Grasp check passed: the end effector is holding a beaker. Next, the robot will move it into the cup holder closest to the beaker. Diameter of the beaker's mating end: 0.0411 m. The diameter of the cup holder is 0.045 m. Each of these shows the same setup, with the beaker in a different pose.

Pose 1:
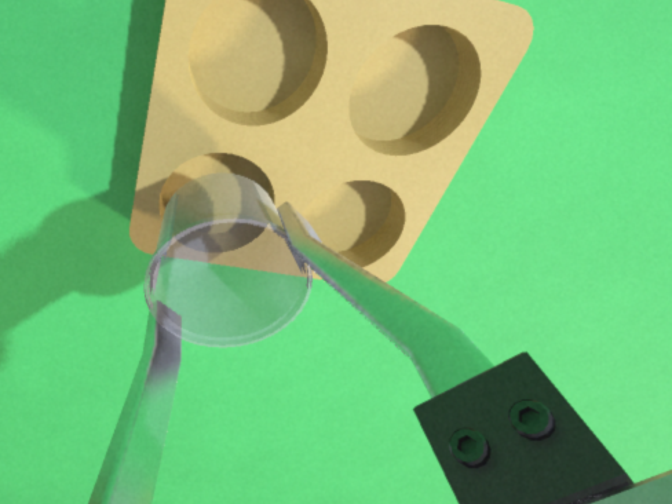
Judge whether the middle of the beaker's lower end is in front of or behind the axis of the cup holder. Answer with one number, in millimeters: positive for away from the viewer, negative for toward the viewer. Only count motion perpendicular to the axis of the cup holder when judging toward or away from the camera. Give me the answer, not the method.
0
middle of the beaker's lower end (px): (219, 223)
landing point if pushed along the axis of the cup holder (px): (217, 206)
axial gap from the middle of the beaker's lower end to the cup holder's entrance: 12 mm

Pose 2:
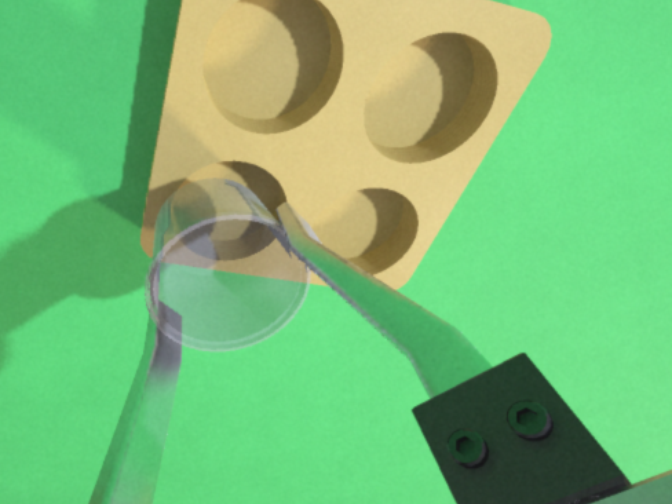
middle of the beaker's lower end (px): (211, 229)
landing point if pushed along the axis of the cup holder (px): (209, 216)
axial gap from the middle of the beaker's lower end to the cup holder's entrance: 9 mm

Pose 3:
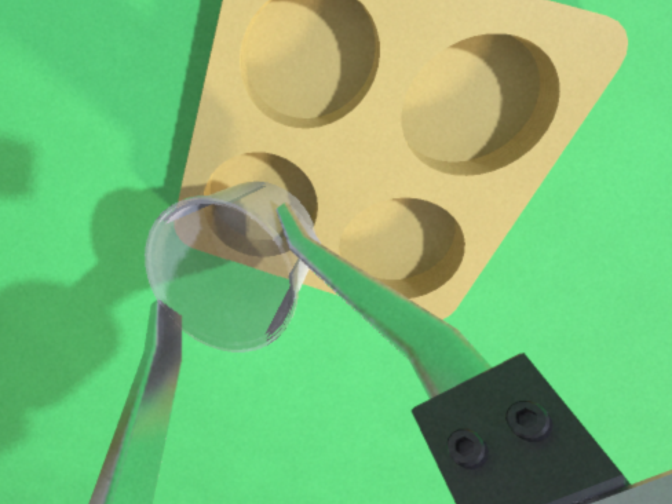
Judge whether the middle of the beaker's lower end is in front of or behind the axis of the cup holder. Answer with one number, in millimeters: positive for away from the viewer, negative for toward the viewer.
3
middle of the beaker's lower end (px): (260, 236)
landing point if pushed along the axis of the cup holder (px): (265, 216)
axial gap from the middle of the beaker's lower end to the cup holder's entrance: 16 mm

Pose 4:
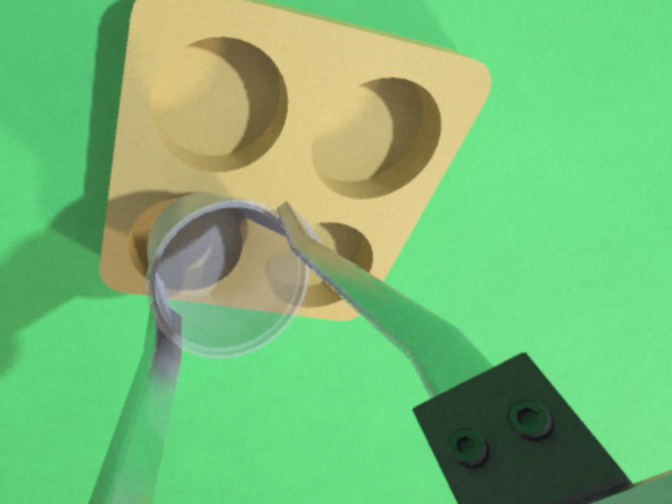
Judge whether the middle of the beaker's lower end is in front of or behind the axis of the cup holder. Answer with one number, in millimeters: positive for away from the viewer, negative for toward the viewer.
-6
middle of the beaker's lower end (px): (202, 246)
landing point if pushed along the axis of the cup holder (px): (201, 235)
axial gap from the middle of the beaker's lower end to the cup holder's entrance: 8 mm
